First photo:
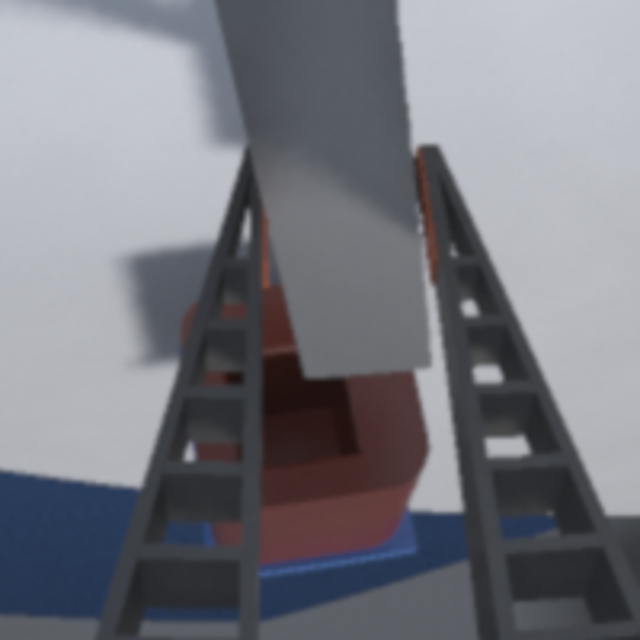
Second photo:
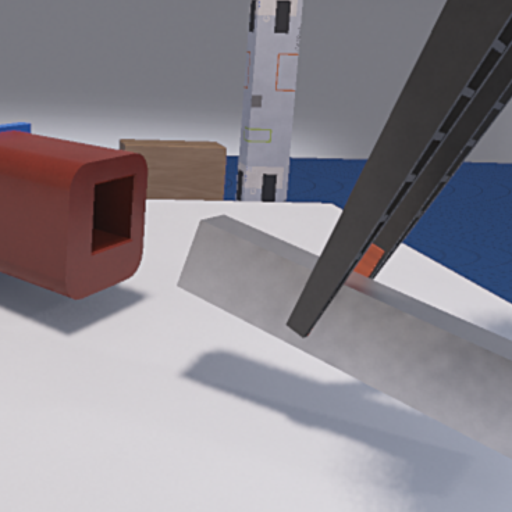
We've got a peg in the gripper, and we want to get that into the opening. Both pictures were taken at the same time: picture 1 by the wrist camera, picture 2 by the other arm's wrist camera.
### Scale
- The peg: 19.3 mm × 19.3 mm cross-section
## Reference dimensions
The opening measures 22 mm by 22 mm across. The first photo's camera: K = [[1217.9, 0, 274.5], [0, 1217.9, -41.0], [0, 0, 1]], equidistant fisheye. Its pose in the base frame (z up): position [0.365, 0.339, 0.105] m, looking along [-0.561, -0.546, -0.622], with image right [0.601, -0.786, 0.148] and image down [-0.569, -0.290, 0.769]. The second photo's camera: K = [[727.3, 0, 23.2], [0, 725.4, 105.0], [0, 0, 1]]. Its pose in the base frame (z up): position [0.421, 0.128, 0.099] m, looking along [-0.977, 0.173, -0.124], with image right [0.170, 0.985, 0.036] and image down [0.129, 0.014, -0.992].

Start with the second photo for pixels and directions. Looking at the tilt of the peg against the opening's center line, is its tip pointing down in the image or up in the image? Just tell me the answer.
up
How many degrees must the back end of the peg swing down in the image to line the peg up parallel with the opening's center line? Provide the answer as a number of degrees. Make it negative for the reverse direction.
-10.4
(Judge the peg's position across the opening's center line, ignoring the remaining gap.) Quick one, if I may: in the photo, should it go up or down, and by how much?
Up, 3.7 mm
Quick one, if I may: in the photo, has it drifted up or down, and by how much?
Down, 3.7 mm
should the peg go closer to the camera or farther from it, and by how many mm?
farther from the camera, 11.0 mm
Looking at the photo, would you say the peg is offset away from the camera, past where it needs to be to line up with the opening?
No
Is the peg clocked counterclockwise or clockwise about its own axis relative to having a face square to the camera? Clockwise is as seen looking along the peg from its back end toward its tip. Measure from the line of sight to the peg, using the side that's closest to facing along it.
counterclockwise
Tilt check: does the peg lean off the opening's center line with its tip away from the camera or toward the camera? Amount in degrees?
toward, 10.6°
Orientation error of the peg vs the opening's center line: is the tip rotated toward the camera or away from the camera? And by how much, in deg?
toward, 10.6°
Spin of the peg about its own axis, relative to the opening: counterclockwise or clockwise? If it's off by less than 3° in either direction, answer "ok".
clockwise
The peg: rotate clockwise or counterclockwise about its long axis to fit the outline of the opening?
counterclockwise
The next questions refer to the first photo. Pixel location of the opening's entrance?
[290, 405]
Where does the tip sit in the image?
[367, 321]
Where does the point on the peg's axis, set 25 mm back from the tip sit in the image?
[351, 224]
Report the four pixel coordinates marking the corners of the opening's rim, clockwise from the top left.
[223, 358], [339, 342], [360, 452], [239, 470]
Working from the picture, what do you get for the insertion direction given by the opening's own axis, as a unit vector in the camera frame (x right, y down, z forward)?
[0.00, 0.63, 0.78]
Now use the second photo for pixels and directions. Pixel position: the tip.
[200, 248]
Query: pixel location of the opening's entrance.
[114, 213]
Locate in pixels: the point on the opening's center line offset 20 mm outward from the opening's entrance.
[168, 227]
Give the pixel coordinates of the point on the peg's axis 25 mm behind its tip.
[288, 290]
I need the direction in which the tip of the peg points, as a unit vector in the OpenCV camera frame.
[-0.78, -0.33, 0.54]
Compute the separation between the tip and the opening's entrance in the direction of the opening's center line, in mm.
37.5 mm
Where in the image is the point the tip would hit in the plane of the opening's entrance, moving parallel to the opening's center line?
[92, 219]
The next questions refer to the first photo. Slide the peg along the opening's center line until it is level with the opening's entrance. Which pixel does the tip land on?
[353, 396]
